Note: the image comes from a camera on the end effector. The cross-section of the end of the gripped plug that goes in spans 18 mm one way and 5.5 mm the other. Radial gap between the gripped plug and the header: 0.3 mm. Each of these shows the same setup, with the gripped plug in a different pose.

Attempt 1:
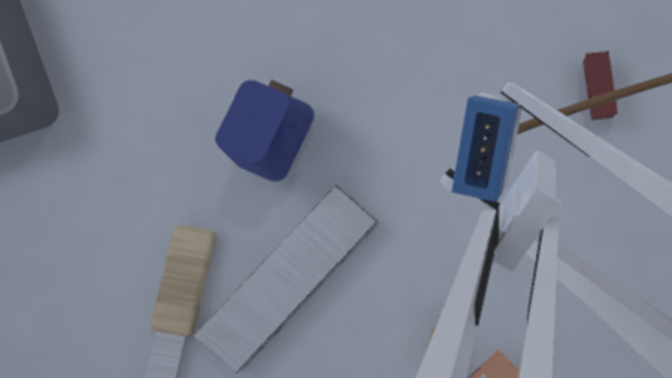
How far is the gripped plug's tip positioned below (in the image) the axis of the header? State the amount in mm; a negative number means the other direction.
7.9
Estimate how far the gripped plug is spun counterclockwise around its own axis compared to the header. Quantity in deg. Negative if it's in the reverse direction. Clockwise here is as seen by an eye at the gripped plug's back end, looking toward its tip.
-21
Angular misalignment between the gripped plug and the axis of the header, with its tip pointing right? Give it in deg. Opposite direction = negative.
-4
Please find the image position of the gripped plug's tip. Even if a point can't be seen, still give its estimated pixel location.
(526, 183)

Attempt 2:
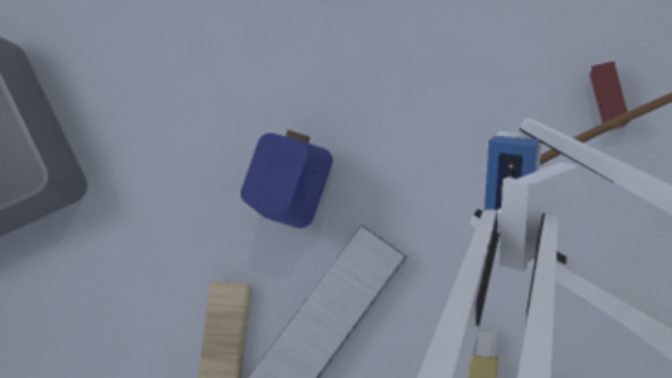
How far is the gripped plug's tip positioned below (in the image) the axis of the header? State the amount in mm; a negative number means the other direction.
1.5
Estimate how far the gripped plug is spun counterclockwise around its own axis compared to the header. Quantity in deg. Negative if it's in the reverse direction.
0
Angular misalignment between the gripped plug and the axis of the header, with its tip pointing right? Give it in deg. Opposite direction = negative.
22
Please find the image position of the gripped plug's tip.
(566, 199)

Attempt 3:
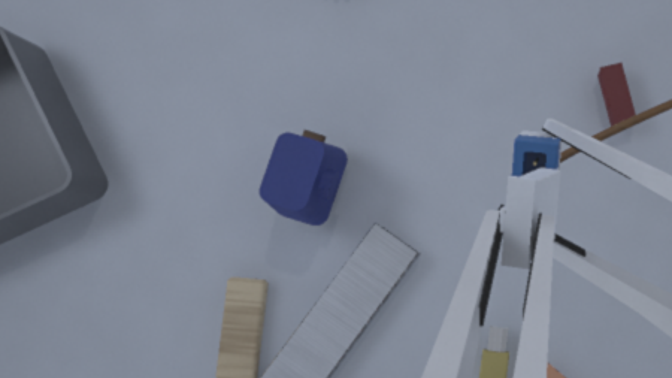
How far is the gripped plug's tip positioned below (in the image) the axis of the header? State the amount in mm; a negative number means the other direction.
2.1
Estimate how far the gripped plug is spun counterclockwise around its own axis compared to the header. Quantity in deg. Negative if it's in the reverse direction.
0
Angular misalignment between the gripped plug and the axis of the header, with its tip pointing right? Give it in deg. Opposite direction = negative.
9
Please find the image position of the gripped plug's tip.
(547, 204)

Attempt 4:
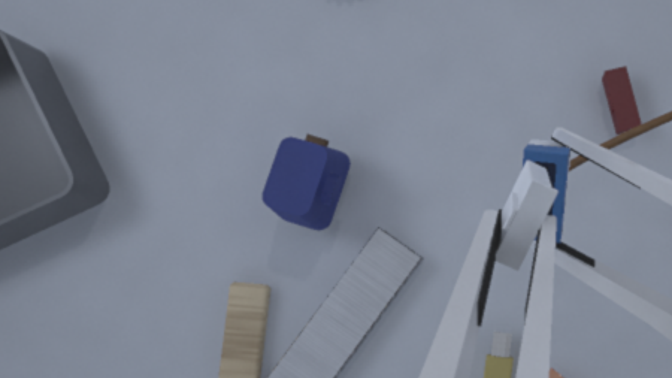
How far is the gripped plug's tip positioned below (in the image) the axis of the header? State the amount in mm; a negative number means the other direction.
-2.2
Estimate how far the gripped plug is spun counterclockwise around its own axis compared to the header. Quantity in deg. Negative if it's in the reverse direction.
-22
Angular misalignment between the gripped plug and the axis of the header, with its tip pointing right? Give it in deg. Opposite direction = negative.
-7
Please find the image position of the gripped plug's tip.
(521, 196)

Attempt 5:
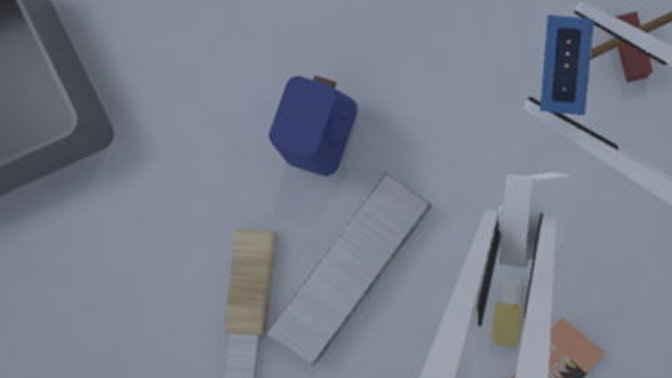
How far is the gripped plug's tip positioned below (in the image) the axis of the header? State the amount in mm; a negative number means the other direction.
34.9
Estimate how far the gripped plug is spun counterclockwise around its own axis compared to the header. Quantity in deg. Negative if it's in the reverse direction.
0
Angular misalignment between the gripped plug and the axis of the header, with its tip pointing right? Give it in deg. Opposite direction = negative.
16
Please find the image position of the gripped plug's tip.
(557, 209)

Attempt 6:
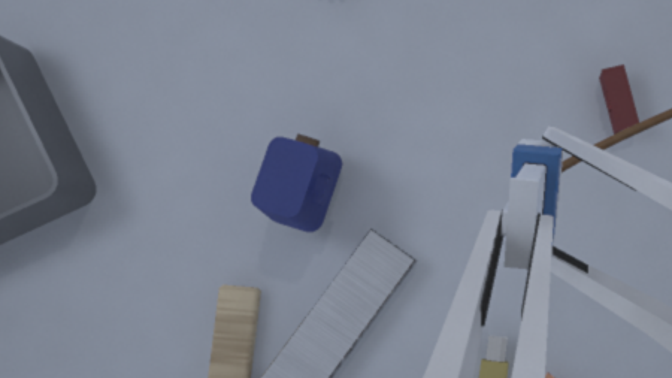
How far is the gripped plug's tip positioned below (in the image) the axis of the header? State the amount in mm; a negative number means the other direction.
0.0
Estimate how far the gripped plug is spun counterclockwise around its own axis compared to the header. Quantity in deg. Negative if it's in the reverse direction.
0
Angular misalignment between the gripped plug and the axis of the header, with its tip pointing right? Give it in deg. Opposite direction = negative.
0
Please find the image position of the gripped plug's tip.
(532, 199)

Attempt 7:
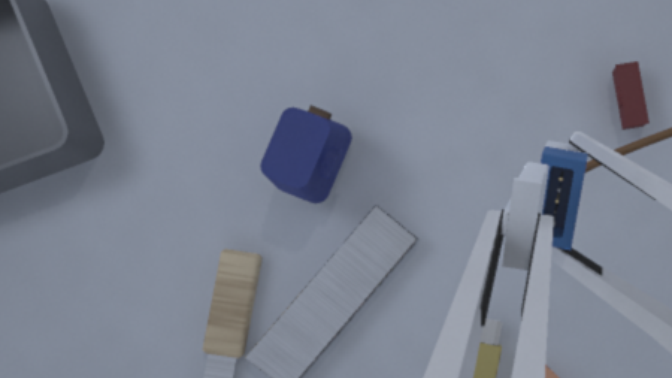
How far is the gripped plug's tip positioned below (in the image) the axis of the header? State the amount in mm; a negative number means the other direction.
-2.4
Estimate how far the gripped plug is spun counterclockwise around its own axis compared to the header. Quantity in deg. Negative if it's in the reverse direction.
1
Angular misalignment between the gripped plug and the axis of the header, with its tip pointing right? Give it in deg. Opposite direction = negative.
0
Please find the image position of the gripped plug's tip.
(533, 198)

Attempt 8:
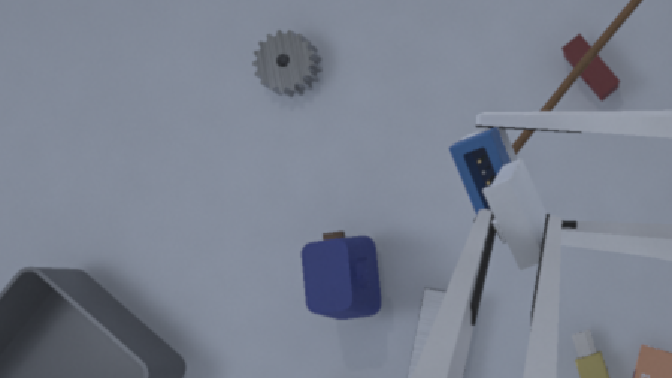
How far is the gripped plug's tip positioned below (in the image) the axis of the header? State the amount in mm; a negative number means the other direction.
1.6
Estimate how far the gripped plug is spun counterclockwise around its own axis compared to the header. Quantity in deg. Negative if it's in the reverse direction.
2
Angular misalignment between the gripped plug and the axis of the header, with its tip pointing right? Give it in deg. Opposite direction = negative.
0
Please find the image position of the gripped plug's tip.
(526, 194)
